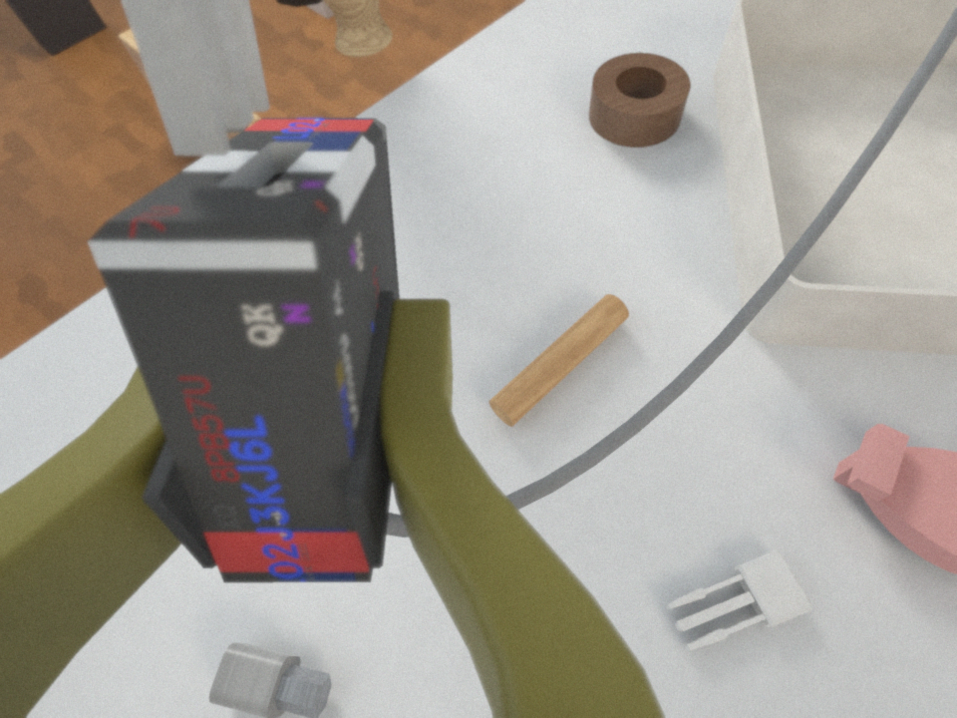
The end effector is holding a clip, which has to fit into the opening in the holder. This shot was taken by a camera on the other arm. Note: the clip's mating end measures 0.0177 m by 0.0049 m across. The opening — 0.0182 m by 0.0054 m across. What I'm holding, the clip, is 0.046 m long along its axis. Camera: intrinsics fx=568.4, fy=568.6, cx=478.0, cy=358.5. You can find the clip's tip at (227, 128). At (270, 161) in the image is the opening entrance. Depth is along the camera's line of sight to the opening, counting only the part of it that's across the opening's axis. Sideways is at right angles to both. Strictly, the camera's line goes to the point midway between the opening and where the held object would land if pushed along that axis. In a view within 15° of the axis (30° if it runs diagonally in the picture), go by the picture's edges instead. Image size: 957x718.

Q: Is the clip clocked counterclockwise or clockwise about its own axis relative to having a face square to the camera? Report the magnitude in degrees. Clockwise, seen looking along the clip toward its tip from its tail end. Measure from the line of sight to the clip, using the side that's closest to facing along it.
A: Clockwise, 22°
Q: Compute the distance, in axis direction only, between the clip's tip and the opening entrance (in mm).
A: 3.7 mm
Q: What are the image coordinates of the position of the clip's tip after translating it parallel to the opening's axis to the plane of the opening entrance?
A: (235, 164)
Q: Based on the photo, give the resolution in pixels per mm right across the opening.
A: 9.5
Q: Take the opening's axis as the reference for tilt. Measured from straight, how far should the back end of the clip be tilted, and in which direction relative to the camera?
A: 5°, away from the camera
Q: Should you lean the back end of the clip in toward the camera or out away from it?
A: away
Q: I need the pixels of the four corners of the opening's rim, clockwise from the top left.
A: (214, 187), (270, 142), (314, 142), (270, 187)
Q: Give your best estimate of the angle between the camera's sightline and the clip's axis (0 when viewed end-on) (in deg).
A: 74°
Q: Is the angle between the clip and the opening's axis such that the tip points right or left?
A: Right
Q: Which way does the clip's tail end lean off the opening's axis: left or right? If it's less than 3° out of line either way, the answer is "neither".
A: neither
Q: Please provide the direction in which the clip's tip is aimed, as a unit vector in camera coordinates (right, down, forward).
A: [-0.01, 0.78, 0.63]
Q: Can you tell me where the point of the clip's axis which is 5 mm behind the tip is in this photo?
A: (213, 76)
